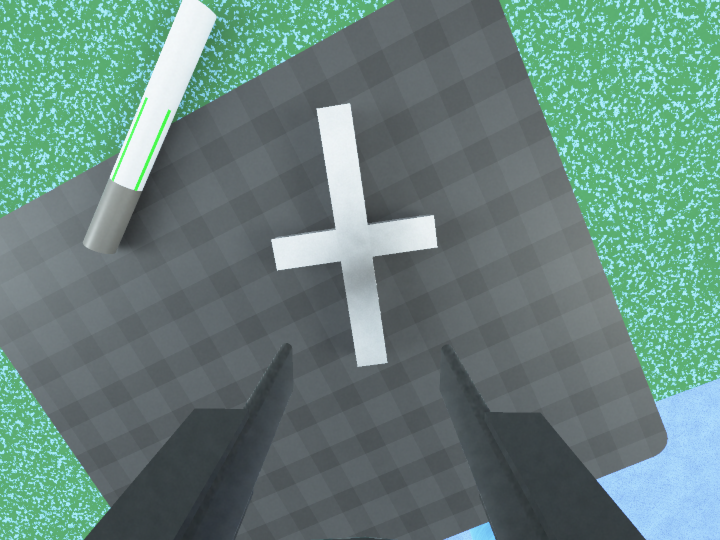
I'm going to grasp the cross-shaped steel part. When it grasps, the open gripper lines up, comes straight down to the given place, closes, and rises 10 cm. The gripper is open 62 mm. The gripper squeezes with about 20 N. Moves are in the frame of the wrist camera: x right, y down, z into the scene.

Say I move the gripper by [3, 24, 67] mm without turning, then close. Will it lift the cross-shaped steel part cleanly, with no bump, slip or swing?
No
